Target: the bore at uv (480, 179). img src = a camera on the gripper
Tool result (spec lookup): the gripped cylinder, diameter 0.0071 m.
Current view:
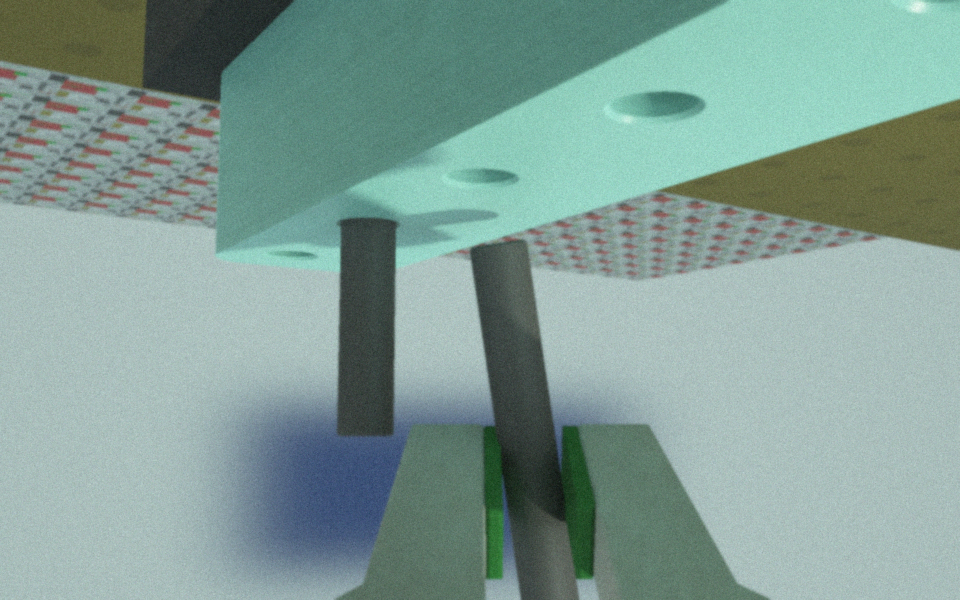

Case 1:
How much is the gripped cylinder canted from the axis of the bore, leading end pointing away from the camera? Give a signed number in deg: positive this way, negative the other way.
-9

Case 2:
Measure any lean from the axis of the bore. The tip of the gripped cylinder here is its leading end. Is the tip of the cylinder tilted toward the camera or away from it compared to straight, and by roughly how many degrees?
Toward the camera, 9°

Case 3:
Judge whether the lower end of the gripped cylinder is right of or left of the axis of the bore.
right

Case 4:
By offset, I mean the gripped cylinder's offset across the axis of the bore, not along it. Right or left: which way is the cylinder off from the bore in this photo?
It's off to the right.

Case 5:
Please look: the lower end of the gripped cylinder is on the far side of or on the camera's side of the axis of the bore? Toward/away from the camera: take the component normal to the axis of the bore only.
far side

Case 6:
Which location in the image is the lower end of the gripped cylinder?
(497, 243)

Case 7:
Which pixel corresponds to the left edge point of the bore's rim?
(445, 179)

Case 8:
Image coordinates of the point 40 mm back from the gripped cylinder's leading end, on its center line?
(545, 567)

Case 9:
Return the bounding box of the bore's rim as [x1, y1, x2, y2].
[445, 169, 515, 187]

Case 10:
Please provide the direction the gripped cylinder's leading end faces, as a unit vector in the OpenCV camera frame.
[-0.15, -0.99, -0.02]

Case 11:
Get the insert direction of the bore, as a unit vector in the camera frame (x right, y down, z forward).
[0.00, -0.99, 0.13]

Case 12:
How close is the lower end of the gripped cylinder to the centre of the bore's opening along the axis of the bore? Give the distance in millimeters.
3.8 mm

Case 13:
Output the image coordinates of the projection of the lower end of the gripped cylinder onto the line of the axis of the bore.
(480, 214)

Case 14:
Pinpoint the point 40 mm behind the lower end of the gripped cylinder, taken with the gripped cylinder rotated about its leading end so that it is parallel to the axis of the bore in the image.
(498, 582)

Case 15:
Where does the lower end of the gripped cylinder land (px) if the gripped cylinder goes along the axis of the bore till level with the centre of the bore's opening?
(497, 212)
